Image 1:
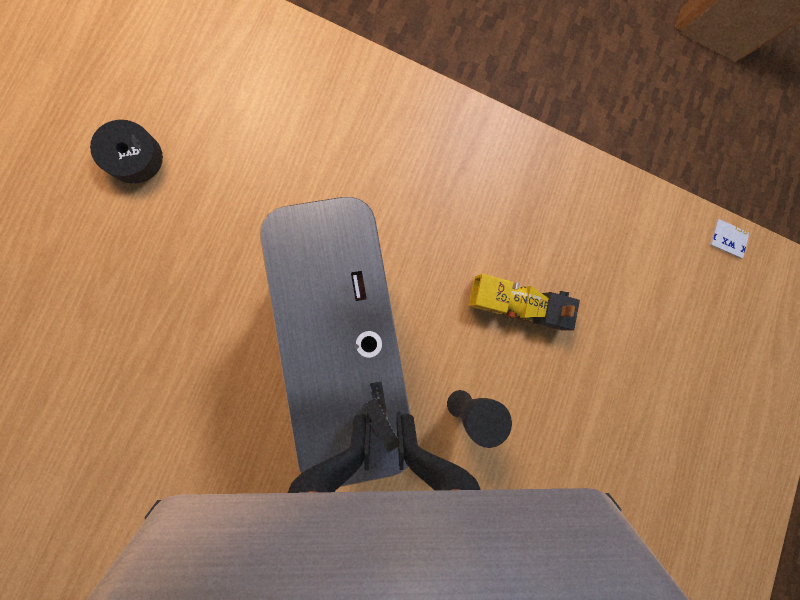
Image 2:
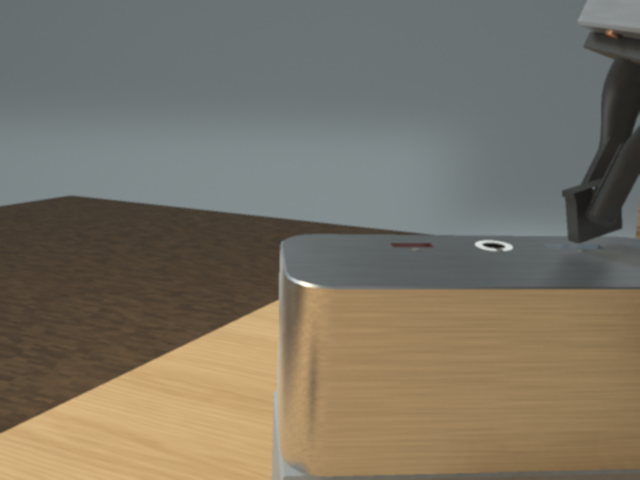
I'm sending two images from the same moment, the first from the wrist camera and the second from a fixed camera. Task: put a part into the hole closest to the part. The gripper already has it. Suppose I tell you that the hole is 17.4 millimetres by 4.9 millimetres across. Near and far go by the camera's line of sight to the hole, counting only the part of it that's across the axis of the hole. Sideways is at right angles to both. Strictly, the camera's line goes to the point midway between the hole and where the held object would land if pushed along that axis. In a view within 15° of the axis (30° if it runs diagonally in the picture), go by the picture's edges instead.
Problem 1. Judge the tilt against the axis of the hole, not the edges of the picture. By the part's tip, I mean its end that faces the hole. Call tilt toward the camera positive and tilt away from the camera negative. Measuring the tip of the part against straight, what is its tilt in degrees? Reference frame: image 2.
-5.2°

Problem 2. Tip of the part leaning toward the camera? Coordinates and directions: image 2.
No

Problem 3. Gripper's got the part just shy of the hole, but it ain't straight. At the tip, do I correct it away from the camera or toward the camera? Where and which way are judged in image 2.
Toward

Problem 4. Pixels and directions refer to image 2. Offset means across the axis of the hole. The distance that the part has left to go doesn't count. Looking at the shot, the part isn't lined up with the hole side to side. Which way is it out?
Right

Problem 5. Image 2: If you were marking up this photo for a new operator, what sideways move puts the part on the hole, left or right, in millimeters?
Left, 5.6 mm

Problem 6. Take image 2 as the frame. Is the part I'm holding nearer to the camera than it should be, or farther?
It's farther than it should be.

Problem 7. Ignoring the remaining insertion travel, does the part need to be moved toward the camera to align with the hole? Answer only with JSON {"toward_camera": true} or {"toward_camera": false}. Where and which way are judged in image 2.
{"toward_camera": true}

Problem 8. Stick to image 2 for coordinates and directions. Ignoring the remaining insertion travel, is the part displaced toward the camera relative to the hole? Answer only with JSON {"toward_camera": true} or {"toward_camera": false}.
{"toward_camera": false}

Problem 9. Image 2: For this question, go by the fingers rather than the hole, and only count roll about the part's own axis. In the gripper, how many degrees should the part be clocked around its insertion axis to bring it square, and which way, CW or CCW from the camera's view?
28.9° CW

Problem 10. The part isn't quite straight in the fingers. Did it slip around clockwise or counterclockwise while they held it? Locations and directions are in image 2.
It slipped around counterclockwise, 28.9 degrees.

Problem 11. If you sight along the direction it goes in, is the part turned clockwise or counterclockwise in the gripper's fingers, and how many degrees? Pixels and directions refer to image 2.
Counterclockwise, 28.9 degrees

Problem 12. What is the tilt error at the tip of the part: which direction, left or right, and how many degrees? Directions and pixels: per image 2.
Right, 10.2°

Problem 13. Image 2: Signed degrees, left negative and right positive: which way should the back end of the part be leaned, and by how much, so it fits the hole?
+10.2°

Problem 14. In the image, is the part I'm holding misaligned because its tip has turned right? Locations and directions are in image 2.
Yes

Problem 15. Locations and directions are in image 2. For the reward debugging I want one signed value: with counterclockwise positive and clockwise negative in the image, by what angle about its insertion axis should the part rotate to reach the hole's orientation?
-19.2°

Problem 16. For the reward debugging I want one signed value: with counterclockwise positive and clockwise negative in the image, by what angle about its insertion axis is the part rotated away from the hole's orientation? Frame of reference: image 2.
19.2°

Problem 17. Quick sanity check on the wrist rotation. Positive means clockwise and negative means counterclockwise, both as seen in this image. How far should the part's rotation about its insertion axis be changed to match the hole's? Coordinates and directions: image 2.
19.2°
